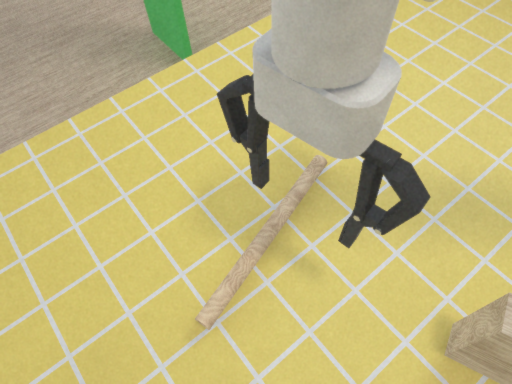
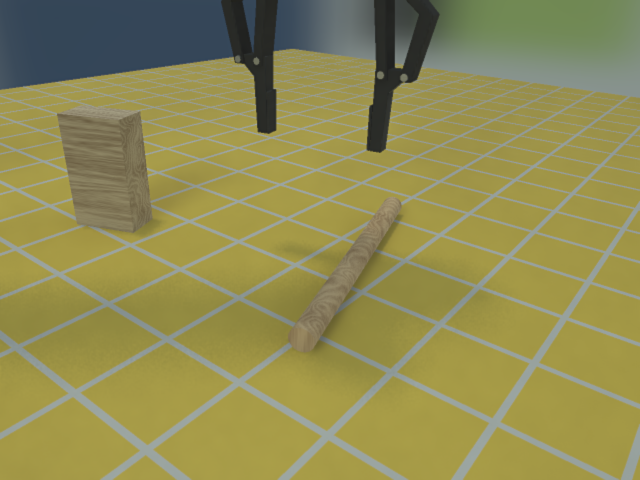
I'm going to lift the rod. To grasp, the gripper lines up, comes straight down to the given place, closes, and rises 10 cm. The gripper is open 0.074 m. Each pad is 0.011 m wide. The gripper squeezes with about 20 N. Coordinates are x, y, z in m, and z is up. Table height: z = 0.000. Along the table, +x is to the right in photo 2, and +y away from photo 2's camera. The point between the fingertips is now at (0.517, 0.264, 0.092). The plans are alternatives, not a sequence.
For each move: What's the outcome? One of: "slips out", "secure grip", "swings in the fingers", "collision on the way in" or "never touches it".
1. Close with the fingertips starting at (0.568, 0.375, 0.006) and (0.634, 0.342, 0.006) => never touches it
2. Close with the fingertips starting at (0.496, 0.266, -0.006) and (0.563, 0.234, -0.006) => collision on the way in
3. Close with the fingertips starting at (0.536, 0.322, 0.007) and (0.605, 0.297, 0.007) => secure grip
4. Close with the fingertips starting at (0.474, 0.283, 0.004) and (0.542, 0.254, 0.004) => collision on the way in
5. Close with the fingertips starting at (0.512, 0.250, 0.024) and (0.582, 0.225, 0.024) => never touches it
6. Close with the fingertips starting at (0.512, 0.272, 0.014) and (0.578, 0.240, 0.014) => slips out
